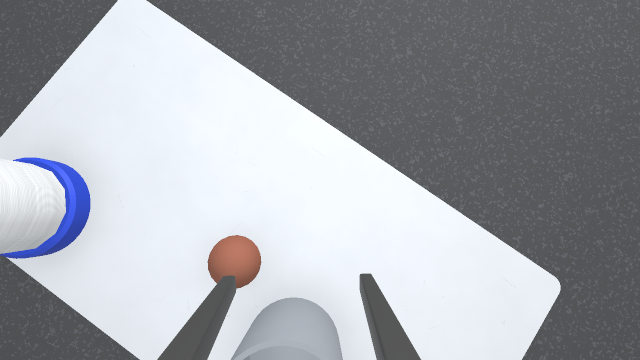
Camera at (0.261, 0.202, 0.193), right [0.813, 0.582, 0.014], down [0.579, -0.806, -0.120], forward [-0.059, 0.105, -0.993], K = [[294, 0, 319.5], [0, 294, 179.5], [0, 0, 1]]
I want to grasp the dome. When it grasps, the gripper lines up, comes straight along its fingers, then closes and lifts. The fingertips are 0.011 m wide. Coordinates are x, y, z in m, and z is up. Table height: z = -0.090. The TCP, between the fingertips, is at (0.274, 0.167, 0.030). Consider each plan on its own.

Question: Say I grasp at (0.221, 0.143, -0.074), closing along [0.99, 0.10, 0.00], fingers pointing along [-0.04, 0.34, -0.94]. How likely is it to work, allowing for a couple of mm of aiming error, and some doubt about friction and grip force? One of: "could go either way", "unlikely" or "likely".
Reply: unlikely

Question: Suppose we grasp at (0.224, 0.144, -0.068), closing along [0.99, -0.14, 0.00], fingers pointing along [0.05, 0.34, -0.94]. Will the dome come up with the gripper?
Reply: No.

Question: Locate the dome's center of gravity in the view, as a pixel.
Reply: (232, 262)

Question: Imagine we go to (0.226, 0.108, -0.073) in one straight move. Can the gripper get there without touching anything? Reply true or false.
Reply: false
